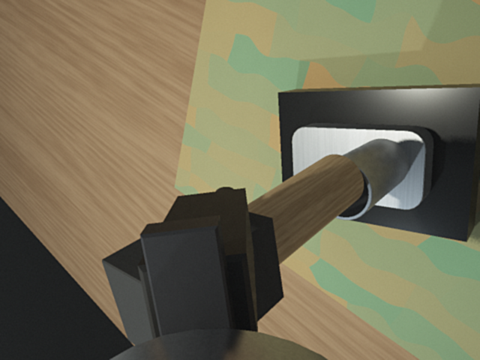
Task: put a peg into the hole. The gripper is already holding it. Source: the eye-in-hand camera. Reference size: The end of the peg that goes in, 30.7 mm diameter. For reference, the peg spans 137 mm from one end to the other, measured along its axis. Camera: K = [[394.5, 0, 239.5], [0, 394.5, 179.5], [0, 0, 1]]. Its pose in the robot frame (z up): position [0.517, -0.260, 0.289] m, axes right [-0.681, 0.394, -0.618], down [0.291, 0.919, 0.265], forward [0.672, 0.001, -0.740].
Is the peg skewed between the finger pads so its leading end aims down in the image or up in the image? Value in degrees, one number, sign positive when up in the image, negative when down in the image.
7

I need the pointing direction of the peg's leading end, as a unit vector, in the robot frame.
[-0.13, -0.07, -0.99]

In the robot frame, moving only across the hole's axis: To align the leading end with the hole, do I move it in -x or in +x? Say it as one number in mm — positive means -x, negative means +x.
-4

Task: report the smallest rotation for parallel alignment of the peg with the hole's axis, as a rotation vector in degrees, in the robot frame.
[4, -8, 0]

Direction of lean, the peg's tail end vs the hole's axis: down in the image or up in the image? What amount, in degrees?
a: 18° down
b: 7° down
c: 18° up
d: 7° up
b

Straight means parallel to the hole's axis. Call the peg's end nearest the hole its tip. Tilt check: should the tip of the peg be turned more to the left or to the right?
left

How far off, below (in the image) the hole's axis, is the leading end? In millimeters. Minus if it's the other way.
-8

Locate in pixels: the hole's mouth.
(341, 190)

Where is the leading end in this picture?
(340, 178)

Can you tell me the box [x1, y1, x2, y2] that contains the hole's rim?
[316, 163, 368, 217]

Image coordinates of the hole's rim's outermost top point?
(343, 164)

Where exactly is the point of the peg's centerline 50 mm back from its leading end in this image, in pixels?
(288, 215)

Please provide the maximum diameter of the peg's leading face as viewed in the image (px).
48 px

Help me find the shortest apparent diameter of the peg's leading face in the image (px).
38 px

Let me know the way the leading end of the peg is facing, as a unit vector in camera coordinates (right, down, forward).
[0.67, -0.37, 0.64]

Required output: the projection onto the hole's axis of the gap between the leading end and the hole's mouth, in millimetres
2 mm

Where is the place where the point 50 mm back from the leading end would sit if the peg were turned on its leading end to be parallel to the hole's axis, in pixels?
(295, 205)

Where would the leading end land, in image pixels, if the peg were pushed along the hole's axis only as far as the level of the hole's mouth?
(341, 177)
